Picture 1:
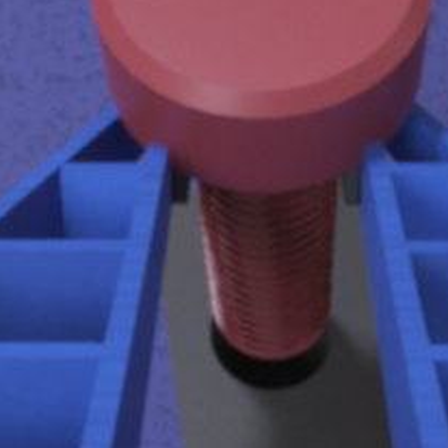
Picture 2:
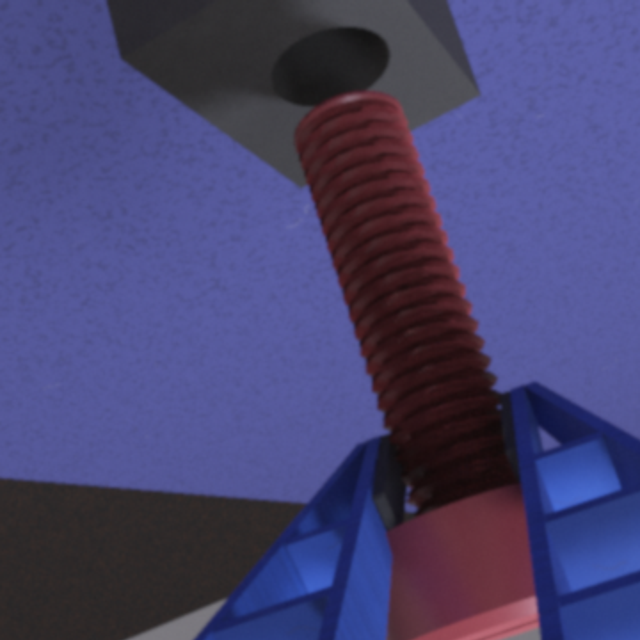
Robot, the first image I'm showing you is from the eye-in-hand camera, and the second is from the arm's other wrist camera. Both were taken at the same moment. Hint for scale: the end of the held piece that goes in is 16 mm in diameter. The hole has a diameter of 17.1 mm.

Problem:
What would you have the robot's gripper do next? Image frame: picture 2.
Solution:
It's lined up and straight, so guide it straight in.

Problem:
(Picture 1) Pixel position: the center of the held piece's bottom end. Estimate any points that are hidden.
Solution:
[271, 305]

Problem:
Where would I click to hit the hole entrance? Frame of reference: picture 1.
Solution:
[271, 331]

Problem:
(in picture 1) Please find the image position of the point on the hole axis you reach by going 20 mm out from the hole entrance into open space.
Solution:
[271, 269]

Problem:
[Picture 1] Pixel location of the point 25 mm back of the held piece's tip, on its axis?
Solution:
[268, 214]

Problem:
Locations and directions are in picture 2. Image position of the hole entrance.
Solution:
[330, 68]

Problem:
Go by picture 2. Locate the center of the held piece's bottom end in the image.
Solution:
[347, 123]

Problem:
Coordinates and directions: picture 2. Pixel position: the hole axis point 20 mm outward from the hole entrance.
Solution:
[369, 192]

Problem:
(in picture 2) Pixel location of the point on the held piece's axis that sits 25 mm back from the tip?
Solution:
[401, 286]

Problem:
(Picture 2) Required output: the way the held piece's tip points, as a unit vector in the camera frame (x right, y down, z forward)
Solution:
[-0.30, -0.92, 0.26]

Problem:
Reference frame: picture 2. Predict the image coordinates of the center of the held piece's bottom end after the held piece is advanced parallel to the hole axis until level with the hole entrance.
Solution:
[330, 68]

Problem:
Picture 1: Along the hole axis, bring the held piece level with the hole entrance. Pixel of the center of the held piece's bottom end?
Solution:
[271, 331]
